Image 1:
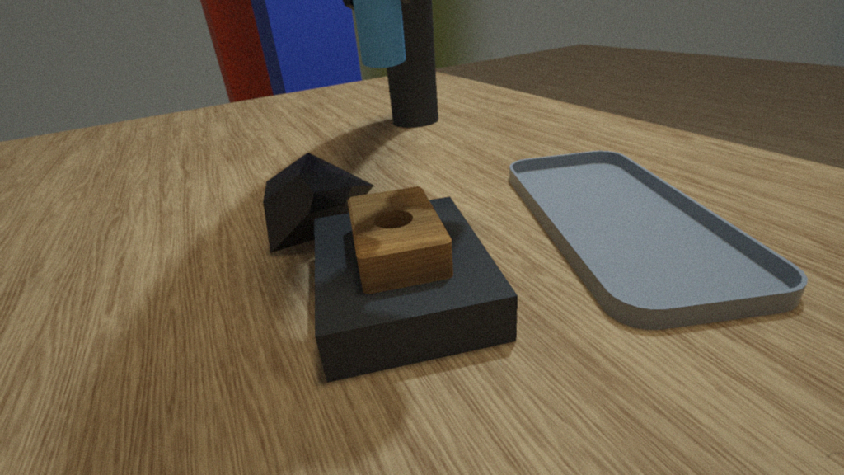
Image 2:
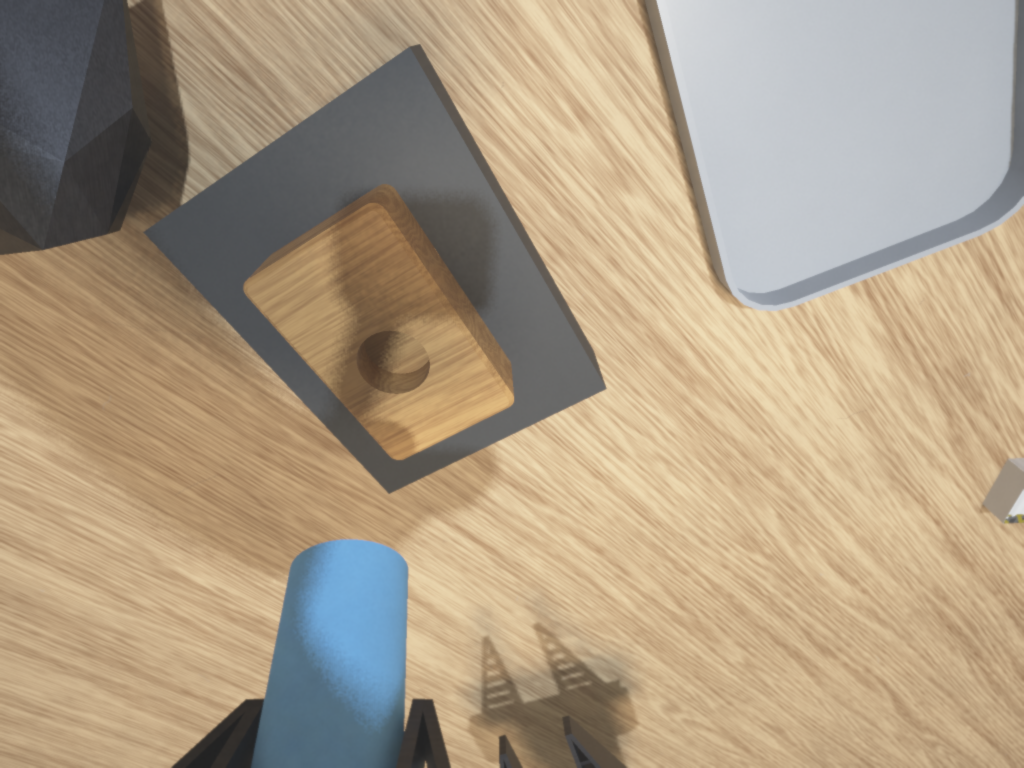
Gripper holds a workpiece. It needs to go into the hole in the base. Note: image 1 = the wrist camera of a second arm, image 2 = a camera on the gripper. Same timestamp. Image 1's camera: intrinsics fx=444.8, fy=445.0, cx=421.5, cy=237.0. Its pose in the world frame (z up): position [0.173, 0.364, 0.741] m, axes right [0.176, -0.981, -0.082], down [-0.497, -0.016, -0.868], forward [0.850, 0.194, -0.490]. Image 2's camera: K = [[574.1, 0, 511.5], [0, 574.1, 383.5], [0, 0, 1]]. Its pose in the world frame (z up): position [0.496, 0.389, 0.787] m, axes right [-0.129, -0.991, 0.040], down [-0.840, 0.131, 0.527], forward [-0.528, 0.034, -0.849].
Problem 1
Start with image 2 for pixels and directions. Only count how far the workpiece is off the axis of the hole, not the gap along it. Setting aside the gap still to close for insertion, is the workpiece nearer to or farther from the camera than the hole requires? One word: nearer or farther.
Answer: nearer

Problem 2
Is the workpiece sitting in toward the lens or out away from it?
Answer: in

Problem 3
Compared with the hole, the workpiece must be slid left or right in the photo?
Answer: Left

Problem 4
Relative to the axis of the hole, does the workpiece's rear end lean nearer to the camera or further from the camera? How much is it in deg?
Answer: further, 8°

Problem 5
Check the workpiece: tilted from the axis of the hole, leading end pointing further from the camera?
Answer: no
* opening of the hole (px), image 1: [393, 219]
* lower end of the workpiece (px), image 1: [383, 60]
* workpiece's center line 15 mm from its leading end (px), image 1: [380, 29]
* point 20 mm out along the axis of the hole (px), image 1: [389, 189]
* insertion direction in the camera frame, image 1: [0.08, 0.87, 0.49]
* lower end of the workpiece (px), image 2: [350, 572]
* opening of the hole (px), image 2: [393, 363]
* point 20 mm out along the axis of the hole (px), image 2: [384, 396]
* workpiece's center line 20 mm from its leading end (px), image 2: [338, 678]
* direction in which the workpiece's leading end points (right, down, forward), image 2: [-0.11, -0.66, 0.74]
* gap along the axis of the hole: 90.3 mm
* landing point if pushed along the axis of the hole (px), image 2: [404, 351]
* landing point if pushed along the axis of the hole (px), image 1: [402, 216]
